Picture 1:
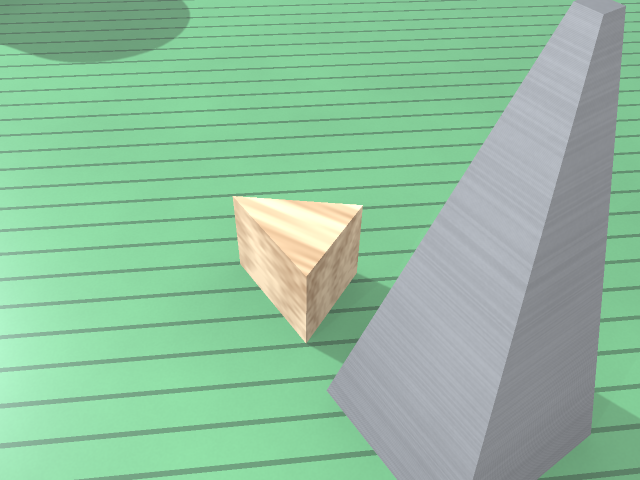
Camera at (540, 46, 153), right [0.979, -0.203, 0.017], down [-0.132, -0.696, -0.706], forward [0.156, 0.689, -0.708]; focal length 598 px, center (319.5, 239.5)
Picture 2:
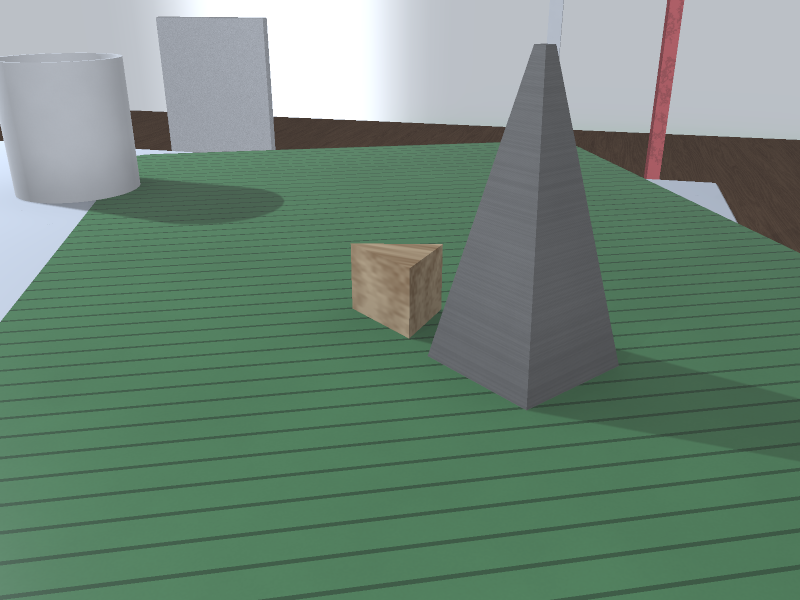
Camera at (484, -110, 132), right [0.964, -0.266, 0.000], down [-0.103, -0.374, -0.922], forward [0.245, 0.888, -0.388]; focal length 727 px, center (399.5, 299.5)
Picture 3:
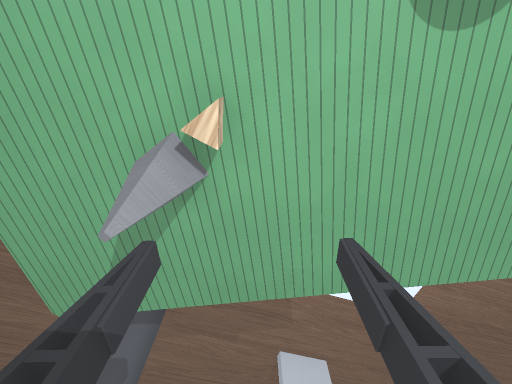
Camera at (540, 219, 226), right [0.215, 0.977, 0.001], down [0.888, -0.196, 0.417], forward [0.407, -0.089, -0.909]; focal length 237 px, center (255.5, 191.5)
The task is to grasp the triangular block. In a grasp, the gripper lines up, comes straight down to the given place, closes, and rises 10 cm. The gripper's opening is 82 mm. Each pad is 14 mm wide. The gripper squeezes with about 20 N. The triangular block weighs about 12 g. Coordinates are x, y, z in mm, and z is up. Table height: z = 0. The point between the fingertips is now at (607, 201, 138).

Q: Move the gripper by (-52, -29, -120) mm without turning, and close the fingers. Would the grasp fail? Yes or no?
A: No

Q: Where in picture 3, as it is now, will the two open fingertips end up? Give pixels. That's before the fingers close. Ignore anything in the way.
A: (155, 117) and (253, 115)

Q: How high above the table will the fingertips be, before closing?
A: 18 mm

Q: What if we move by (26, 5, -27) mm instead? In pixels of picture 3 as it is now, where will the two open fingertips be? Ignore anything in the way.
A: (200, 255) and (335, 254)

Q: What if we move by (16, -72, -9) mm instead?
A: (53, 288) and (202, 286)
